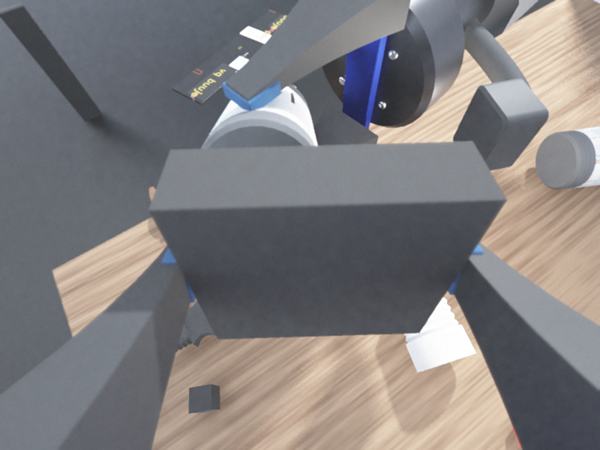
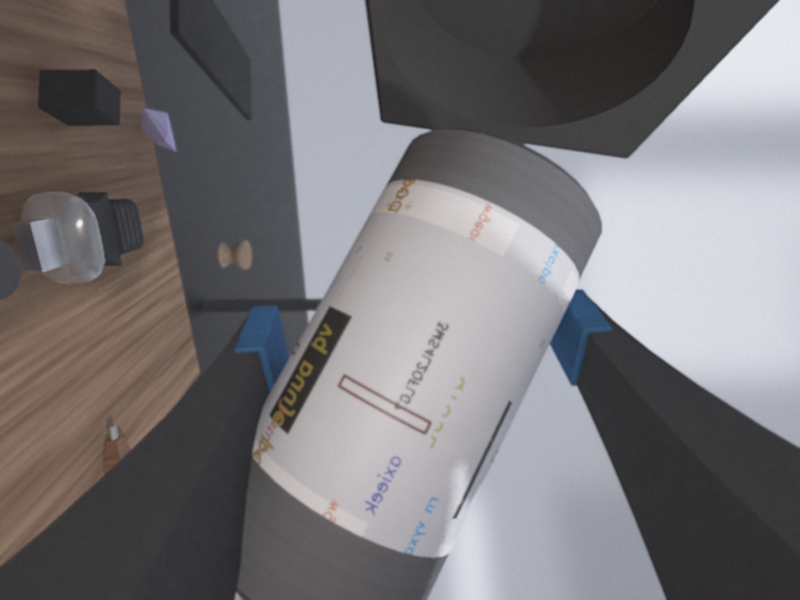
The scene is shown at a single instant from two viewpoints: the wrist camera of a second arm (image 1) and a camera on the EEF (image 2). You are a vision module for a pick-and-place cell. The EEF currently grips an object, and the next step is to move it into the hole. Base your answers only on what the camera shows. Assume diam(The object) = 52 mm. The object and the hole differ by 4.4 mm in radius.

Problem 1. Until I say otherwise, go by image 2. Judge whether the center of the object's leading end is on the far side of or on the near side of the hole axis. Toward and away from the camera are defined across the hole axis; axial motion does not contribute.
Far side
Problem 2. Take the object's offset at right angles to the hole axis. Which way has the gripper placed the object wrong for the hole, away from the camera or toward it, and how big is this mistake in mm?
Away from the camera, 22 mm.
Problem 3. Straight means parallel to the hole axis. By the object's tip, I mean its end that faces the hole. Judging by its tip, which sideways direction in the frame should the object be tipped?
Left
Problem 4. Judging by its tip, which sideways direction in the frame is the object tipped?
Right
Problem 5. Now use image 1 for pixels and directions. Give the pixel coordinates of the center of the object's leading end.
[259, 186]
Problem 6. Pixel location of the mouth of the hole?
[316, 235]
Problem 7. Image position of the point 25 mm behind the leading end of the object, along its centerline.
[263, 162]
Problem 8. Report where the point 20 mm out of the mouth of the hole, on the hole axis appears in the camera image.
[313, 195]
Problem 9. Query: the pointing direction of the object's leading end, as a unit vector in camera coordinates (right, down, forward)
[0.03, 0.54, -0.84]
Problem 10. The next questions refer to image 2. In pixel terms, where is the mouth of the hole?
[524, 45]
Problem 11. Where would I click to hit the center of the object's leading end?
[500, 192]
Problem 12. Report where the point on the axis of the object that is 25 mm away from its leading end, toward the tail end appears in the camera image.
[456, 278]
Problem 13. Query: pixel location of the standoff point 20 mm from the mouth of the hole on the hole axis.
[512, 129]
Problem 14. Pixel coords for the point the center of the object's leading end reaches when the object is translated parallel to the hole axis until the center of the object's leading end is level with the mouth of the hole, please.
[513, 107]
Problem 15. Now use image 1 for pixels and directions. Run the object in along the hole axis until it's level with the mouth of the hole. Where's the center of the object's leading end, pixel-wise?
[255, 233]
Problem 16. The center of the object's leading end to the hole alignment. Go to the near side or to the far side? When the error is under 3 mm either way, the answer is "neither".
neither
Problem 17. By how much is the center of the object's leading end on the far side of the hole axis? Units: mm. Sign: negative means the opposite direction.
-1
